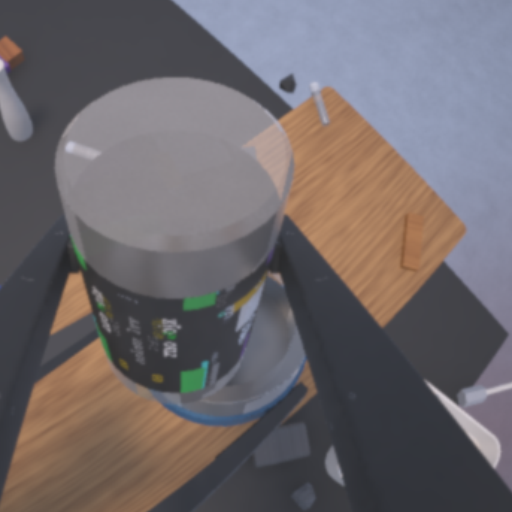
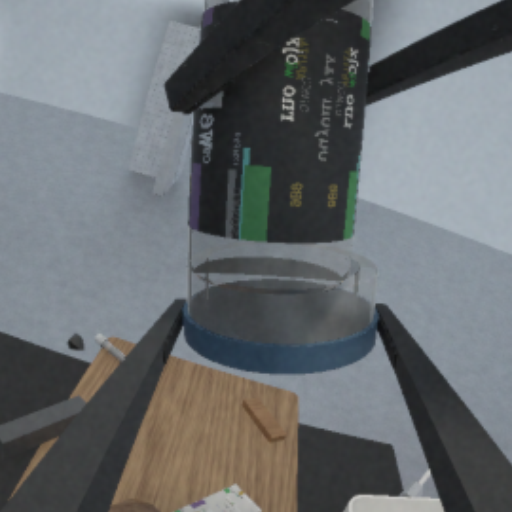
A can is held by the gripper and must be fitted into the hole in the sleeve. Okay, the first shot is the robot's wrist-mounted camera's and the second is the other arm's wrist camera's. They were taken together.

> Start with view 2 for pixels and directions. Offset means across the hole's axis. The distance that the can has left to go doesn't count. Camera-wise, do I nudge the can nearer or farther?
farther

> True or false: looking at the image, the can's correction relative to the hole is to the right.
True

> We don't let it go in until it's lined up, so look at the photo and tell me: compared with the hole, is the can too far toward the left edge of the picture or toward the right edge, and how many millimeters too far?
Toward the left edge, 4.4 mm

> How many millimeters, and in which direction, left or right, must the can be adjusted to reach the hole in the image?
4.4 mm, right

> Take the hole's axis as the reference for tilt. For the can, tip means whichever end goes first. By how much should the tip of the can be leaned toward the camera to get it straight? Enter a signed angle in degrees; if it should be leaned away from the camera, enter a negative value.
-1.6°

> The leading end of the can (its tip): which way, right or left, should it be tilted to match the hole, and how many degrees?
Right, 1.7°

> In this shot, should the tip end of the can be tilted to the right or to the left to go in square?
It should be tilted to the right.

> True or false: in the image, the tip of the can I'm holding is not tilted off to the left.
False
